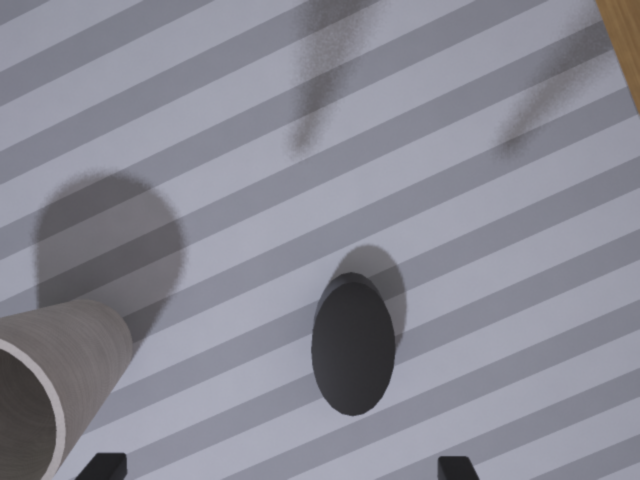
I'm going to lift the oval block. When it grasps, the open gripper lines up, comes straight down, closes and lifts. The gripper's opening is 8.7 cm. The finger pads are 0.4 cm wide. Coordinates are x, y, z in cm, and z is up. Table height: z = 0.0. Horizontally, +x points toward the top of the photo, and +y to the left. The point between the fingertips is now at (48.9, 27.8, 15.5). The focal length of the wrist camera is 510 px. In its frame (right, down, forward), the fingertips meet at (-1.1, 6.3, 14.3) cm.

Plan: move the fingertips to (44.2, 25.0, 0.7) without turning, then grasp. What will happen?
A finger catches its edge, and pushes it aside.
